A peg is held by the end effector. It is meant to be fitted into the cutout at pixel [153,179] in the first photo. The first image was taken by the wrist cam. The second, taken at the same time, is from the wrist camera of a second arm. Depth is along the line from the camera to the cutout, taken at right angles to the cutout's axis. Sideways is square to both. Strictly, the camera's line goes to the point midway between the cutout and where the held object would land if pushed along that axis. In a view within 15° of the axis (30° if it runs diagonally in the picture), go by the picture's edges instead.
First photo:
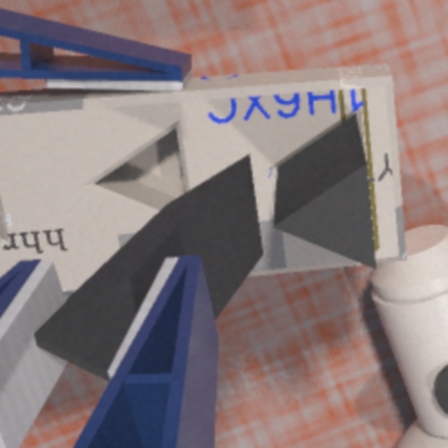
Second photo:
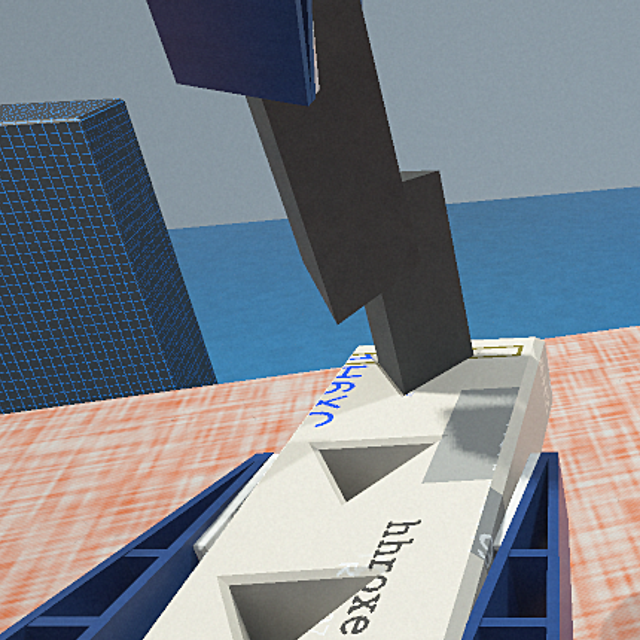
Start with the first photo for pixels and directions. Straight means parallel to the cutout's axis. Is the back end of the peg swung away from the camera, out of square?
Yes
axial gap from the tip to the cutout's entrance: 24.8 mm

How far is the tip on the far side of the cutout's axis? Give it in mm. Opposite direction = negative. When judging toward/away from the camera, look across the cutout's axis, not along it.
-7.8

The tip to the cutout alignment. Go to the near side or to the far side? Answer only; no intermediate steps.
far side
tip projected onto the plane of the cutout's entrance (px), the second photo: (387, 413)
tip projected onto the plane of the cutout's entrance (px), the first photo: (234, 167)
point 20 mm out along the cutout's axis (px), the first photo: (138, 210)
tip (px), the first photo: (226, 204)

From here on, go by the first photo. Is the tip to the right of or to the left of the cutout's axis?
right

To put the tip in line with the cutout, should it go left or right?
left
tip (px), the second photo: (354, 282)
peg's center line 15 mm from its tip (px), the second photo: (330, 202)
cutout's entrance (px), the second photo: (367, 459)

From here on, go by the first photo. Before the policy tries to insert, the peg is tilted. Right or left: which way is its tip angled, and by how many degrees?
Right, 13 degrees

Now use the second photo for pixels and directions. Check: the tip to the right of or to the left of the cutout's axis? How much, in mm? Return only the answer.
4.9 mm right

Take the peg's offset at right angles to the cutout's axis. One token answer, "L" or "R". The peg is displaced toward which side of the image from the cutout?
R

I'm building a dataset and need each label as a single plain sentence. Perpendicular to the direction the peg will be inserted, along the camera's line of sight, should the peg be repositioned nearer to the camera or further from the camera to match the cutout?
It should be repositioned nearer to the camera.

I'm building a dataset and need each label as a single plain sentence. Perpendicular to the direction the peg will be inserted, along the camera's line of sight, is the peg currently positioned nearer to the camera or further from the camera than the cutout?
It is positioned further from the camera.
